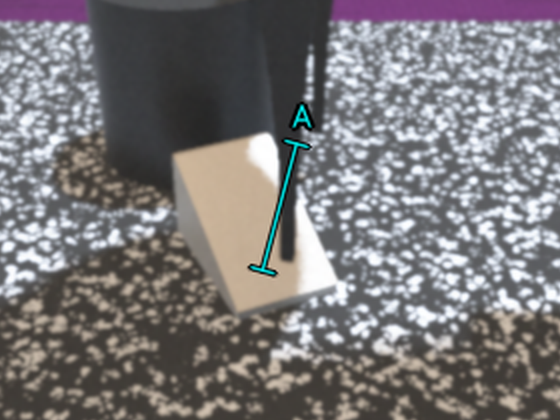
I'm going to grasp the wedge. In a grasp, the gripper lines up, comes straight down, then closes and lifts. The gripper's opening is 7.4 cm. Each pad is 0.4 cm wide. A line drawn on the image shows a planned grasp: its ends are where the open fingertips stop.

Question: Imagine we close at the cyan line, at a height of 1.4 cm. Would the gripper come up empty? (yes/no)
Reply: yes
